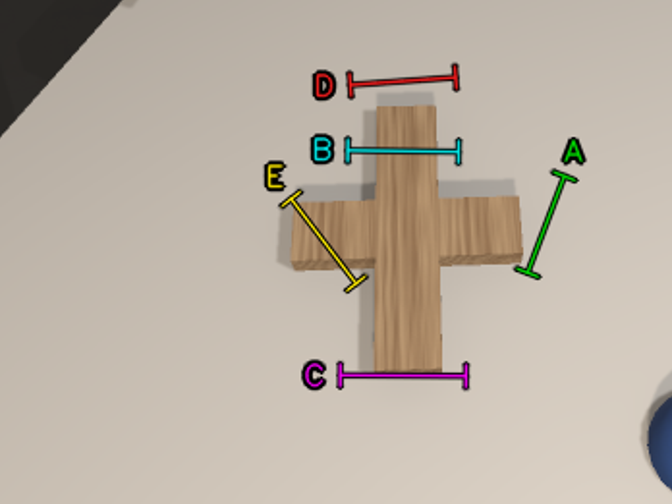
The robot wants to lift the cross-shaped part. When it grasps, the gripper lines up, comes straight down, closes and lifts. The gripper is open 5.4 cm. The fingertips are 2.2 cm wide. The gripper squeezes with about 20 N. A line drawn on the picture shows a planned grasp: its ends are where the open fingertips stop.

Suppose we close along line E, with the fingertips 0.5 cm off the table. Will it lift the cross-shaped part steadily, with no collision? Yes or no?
No
